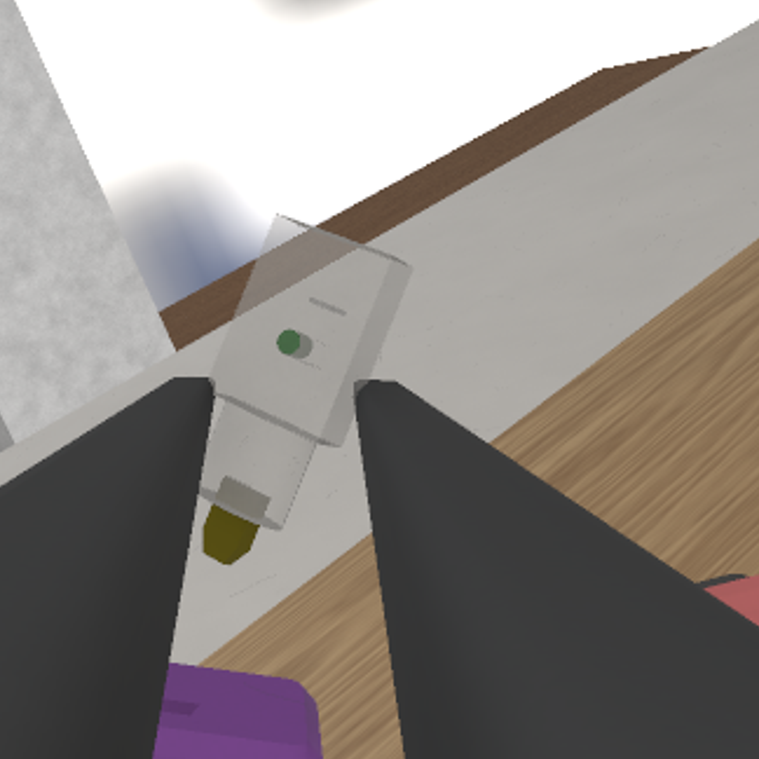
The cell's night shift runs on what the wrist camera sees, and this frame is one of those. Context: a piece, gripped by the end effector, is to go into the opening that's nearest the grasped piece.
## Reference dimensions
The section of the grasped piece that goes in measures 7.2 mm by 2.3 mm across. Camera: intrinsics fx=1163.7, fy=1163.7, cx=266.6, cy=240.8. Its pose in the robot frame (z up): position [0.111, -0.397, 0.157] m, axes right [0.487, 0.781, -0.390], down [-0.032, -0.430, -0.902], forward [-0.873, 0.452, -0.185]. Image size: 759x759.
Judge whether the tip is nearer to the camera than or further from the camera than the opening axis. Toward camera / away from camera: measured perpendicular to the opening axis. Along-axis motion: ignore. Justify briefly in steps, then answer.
Tip at (215, 558), opening at (166, 705)
Gap along the axis ≈ 17.9 mm
Pushed straight in, it lands at (195, 689)
Its miss has a component of 20.6 px further from the camera
Scale that way ≈ 3.82 px/mm
Offset = 20.6 / 3.82 = 5.4 mm
Final answer: Further

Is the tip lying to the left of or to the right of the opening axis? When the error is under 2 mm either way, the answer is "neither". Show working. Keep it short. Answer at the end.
Tip at (215, 558), opening at (166, 705)
Gap along the axis ≈ 17.9 mm
Pushed straight in, it lands at (195, 689)
Its miss has a component of 26.7 px to the right
Scale that way ≈ 7.75 px/mm
Offset = 26.7 / 7.75 = 3.4 mm
Final answer: Right

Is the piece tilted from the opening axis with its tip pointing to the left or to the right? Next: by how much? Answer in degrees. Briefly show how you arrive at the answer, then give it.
Tip at (215, 558)
30 mm back along its center line: (302, 344)
If it were straight, that would be at (248, 332)
The difference has a component of 55.7 px to the right
At about 7.74 px/mm, that's 55.7 / 7.74 = 7.2 mm
Its rear end leans asin(7.2 / 30) = 14° that way, so its tip points to the left
Final answer: Left, 14 deg

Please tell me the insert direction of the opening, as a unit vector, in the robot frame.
[-0.19, -0.49, -0.85]

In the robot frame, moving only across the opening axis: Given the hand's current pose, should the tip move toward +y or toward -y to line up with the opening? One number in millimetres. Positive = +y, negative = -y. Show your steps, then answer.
Move to the right ≈ -3.4 mm, along [0.46, 0.72, -0.52]
Move further from the camera ≈ -5.4 mm, along [-0.87, 0.49, -0.10]
y: -3.4 × 0.72 + -5.4 × 0.49 = -5.1 mm
Final answer: -5.1

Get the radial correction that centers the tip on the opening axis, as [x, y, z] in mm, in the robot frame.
[3.1, -5.1, 2.3]

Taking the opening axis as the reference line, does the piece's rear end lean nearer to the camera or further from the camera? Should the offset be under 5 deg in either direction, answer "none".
Further

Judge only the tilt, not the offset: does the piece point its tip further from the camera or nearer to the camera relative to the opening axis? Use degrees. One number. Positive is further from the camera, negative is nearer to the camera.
-8

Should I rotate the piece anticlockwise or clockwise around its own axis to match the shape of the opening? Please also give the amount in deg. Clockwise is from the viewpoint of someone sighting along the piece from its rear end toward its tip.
Anticlockwise, 31 deg

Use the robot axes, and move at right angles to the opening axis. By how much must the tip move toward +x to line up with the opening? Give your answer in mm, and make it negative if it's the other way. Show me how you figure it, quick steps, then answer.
Move to the right ≈ -3.4 mm, along [0.46, 0.72, -0.52]
Move further from the camera ≈ -5.4 mm, along [-0.87, 0.49, -0.10]
x: -3.4 × 0.46 + -5.4 × -0.87 = 3.1 mm
Final answer: 3.1

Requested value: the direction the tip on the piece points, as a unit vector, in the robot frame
[-0.18, -0.71, -0.68]
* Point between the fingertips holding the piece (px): (284, 390)
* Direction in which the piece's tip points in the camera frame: [-0.38, 0.92, -0.04]
